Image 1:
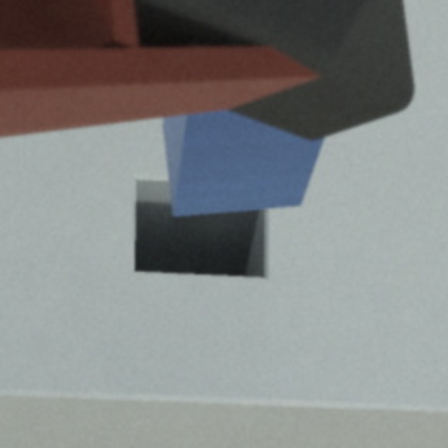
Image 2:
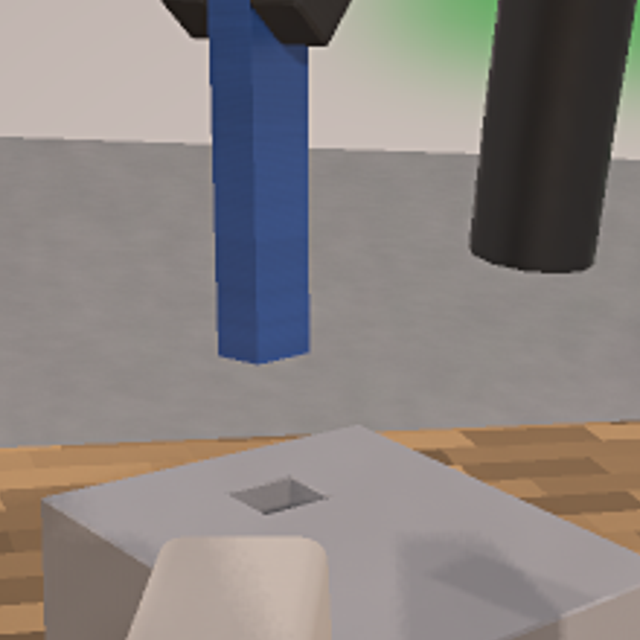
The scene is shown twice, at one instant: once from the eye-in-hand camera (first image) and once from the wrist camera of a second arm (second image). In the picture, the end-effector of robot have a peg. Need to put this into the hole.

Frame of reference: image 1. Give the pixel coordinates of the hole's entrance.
(200, 227)

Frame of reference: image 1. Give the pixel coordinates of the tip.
(231, 166)

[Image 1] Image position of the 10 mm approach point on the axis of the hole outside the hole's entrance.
(207, 180)

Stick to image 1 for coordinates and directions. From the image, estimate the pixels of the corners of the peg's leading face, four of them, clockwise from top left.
(162, 126), (289, 116), (300, 206), (172, 216)

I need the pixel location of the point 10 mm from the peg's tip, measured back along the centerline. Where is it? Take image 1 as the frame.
(241, 122)

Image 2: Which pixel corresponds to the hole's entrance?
(278, 494)

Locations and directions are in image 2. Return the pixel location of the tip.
(264, 354)

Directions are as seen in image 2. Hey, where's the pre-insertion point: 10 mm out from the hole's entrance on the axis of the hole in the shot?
(282, 427)

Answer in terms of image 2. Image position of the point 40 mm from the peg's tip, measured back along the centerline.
(258, 39)

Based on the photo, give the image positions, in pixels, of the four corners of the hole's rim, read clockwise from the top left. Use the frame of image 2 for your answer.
(226, 492), (290, 476), (329, 496), (266, 513)

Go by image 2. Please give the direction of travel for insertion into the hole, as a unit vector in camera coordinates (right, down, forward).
[-0.11, 0.89, 0.45]

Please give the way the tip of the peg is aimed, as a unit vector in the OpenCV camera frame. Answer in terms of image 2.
[-0.04, 0.92, 0.38]

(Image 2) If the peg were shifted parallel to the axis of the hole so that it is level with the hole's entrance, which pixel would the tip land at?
(258, 489)

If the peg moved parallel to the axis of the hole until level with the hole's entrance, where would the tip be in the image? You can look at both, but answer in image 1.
(214, 260)

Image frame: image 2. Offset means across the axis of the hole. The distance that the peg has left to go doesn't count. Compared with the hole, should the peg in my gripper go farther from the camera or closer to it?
It should go closer to the camera.

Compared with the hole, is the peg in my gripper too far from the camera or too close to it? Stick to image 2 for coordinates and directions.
It's too far from the camera.

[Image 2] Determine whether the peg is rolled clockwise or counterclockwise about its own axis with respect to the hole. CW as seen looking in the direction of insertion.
Counterclockwise

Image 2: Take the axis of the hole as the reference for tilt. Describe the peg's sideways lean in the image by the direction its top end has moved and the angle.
Left, 4°

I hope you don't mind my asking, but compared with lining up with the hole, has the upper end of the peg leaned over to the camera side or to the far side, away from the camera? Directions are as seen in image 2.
Far side

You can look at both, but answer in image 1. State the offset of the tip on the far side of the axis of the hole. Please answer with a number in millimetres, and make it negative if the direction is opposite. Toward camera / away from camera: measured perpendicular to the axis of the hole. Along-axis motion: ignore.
-2.8

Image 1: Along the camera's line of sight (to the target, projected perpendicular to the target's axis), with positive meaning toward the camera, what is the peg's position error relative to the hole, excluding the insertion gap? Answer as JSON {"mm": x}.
{"mm": 2.8}

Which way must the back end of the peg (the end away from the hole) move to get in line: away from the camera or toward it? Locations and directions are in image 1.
Away from the camera
